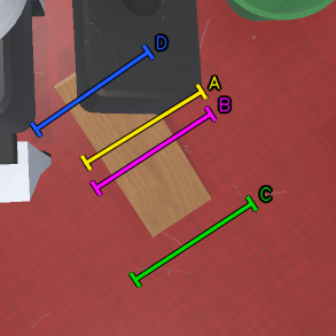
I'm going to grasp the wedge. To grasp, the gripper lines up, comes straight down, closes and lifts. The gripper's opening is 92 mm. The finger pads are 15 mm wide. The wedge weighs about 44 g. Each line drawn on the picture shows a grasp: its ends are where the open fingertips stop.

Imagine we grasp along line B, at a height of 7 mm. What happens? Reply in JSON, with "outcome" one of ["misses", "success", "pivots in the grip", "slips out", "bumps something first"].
{"outcome": "success"}
